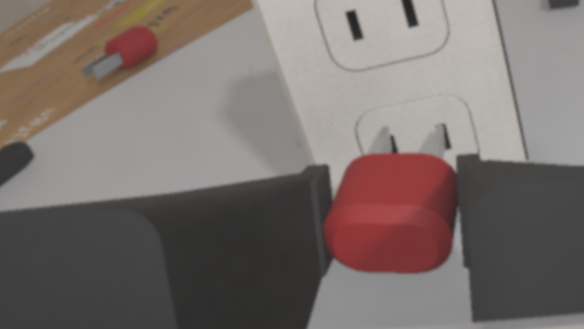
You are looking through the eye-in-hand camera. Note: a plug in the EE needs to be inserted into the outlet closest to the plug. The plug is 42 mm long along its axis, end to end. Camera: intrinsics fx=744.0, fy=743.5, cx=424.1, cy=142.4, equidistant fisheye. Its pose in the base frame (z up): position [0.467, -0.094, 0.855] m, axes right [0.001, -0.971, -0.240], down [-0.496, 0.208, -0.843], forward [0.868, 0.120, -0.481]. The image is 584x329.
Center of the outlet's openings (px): [417, 142]
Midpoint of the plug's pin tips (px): [414, 136]
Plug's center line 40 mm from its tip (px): [386, 243]
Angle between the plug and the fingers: 21.4°
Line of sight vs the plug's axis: 31.4°
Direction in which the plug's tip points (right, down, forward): [0.12, -0.51, 0.85]
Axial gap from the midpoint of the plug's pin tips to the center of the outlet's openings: 3.0 mm
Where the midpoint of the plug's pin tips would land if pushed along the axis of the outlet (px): [414, 130]
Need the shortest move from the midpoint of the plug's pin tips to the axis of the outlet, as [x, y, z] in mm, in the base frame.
[0.0, 0.0, -3.5]
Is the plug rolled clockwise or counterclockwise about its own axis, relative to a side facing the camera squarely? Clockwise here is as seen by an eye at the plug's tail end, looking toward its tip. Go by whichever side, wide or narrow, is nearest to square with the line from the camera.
Counterclockwise
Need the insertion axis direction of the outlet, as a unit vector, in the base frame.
[1.00, 0.00, 0.00]
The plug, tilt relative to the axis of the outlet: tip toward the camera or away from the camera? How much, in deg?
Toward, 1.4°
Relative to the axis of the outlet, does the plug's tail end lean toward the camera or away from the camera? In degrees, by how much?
Away, 1.4°
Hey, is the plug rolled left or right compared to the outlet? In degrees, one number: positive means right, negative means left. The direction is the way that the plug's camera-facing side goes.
9.0
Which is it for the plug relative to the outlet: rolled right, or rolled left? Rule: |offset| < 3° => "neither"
Right
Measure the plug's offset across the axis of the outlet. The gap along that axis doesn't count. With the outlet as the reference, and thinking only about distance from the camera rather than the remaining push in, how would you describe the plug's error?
Closer to the camera than the target
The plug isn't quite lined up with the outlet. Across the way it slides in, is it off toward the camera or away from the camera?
toward
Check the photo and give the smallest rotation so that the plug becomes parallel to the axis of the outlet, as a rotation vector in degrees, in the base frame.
[0, 0, 7]
